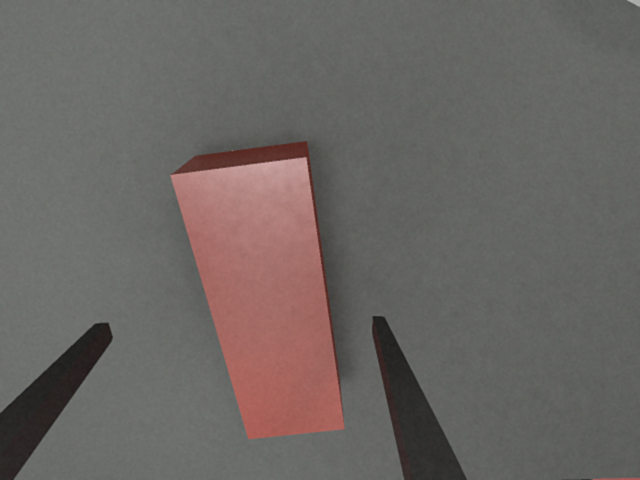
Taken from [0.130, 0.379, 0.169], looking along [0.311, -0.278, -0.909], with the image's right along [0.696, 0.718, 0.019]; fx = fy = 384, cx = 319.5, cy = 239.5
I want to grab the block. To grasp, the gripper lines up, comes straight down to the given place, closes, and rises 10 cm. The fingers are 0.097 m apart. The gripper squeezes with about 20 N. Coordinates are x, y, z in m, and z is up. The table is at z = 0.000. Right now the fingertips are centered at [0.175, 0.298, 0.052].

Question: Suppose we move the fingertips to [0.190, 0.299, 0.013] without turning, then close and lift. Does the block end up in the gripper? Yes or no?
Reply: Yes

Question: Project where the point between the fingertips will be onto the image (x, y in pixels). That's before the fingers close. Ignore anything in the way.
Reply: [281, 292]

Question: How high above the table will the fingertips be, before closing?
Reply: 0.013 m
